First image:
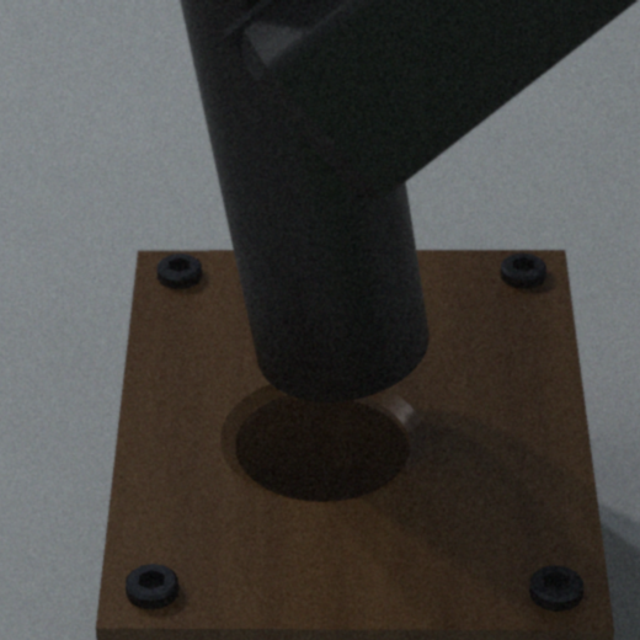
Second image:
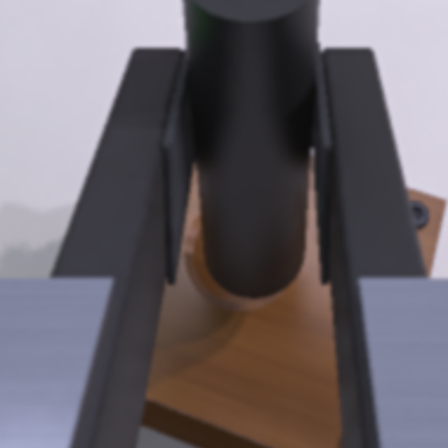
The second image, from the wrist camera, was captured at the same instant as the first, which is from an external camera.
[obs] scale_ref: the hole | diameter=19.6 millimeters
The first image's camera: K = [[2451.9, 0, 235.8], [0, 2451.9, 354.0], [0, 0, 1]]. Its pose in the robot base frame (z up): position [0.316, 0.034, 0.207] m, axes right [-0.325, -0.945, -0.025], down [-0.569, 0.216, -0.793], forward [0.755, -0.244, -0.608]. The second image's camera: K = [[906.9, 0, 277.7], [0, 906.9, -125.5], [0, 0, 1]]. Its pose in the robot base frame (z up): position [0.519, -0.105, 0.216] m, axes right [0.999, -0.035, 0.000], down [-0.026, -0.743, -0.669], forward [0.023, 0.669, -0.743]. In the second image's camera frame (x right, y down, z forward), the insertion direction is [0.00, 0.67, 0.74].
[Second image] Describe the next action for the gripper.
Tilt the grasped round peg's back end 8.4 degrees closer to the camera, pivoting on its lower end. Shift the grasped round peg 2 mm left and 4 mm farther from the camera. Then guide it straight in.
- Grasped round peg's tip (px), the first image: (342, 344)
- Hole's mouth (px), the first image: (322, 437)
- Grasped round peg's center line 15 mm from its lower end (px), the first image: (322, 237)
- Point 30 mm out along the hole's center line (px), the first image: (321, 215)
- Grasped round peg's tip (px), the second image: (254, 247)
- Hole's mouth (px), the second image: (242, 249)
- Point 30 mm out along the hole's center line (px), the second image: (237, 186)
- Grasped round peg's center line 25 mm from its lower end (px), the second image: (253, 172)
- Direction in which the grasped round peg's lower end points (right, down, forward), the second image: [-0.01, 0.77, 0.64]
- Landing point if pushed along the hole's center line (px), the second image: (255, 266)
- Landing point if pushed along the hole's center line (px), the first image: (342, 416)
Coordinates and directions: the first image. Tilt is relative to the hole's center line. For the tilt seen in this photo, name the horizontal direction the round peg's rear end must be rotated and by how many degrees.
Right, 8.2°
